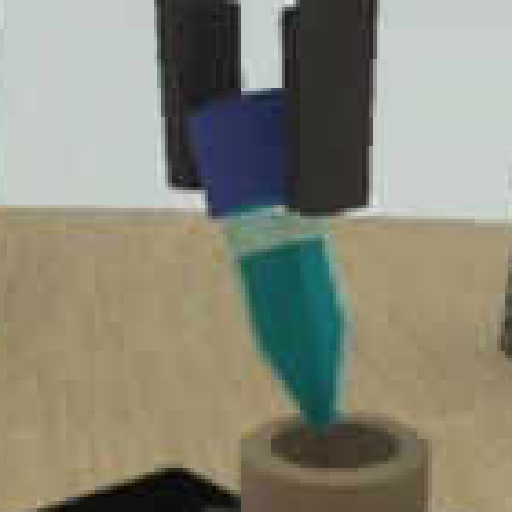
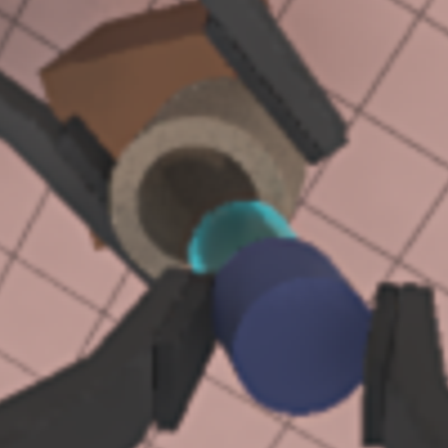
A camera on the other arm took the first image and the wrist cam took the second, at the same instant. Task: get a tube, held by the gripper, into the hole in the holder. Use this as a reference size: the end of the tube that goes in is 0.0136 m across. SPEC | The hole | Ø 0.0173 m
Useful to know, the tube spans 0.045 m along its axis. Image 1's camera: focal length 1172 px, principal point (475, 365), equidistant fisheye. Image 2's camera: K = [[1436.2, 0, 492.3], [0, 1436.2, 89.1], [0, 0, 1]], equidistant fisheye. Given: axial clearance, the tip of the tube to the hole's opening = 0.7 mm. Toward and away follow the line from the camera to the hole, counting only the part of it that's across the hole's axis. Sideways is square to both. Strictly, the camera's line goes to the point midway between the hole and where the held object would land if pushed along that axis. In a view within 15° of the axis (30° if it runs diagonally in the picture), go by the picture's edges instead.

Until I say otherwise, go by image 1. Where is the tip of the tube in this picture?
(324, 428)

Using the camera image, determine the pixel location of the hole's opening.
(335, 444)

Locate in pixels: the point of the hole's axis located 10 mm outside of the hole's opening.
(335, 371)

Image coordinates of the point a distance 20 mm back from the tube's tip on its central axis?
(287, 282)

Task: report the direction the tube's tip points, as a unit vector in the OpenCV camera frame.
[0.23, 0.97, 0.09]

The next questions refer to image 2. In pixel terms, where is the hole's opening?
(197, 206)

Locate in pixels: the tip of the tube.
(223, 222)

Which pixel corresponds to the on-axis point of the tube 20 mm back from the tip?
(255, 271)

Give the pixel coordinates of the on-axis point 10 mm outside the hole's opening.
(183, 229)

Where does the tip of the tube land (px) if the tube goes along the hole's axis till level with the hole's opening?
(224, 220)

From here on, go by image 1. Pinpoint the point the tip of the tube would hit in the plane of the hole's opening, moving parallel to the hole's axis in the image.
(324, 433)

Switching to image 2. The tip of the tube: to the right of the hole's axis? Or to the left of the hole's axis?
right

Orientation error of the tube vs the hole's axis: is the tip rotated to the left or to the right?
left

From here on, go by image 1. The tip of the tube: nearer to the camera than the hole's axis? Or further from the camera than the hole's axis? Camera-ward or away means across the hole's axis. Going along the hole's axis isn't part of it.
further

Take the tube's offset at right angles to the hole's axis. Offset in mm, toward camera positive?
-3.9 mm

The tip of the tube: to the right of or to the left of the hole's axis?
left

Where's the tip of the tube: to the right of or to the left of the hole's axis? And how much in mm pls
1.4 mm left
